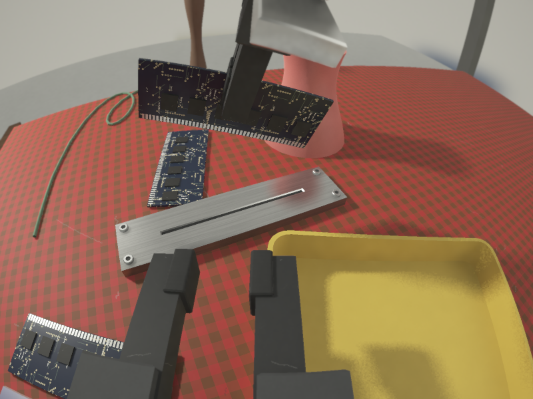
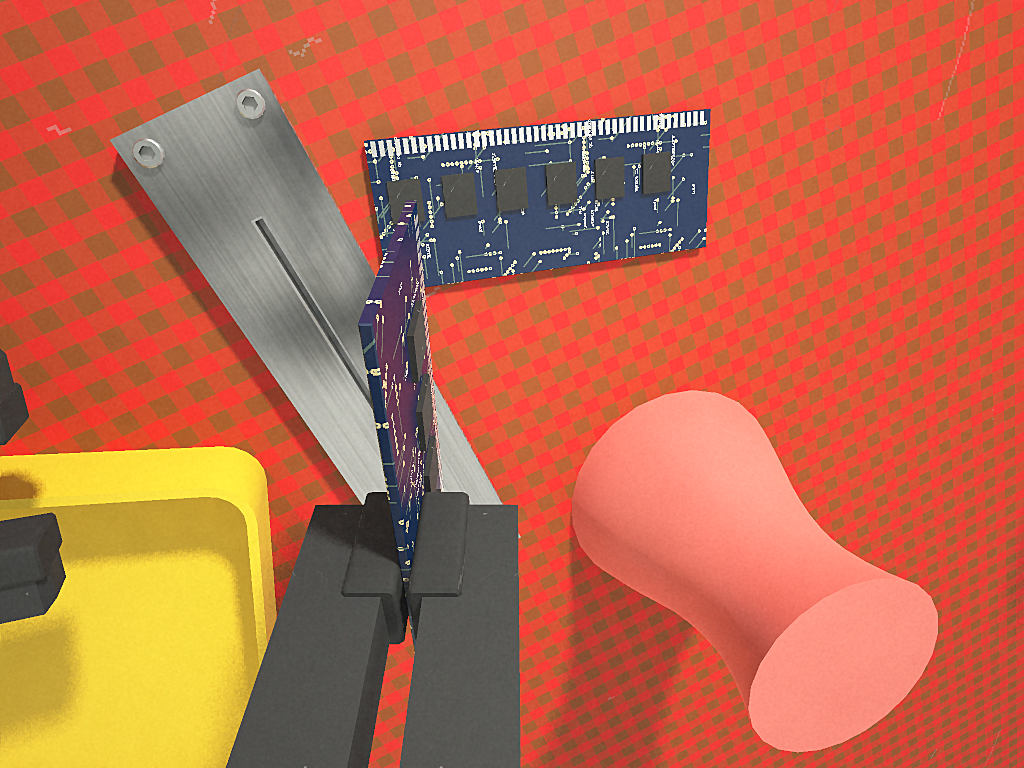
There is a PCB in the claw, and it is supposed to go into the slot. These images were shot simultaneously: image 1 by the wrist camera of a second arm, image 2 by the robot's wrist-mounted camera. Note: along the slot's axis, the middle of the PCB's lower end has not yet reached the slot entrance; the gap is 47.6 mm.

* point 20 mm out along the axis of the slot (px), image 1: (234,186)
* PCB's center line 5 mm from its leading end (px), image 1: (225,124)
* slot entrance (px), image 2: (359,382)
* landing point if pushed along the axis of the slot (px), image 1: (227,194)
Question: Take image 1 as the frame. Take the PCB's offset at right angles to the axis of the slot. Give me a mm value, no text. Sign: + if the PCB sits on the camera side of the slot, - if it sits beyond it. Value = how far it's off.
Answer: -14.6
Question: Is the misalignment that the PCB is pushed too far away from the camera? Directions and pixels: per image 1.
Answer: Yes
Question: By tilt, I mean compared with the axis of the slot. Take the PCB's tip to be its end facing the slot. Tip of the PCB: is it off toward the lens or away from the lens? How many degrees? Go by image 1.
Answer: Away from the lens, 16°
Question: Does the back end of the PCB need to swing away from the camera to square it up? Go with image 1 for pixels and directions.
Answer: Yes
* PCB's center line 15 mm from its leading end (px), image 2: (425,481)
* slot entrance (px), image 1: (236,210)
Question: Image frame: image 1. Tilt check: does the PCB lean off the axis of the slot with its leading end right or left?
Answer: left
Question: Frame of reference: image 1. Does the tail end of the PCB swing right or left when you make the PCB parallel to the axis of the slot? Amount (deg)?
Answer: left, 13 degrees
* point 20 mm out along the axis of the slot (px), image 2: (361,410)
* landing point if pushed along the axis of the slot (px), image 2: (409,355)
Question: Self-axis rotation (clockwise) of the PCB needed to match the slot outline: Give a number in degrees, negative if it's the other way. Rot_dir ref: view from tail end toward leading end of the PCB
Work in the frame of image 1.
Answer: -22
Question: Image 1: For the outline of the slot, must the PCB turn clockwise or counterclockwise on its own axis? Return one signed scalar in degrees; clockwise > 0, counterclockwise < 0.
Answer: -22
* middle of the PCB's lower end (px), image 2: (434,428)
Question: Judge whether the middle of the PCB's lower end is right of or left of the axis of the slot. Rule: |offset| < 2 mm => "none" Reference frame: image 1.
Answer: left
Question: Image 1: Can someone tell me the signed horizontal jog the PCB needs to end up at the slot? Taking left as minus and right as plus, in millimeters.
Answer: +4.7 mm
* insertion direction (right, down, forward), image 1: [-0.04, 0.71, 0.70]
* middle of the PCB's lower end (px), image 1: (223,131)
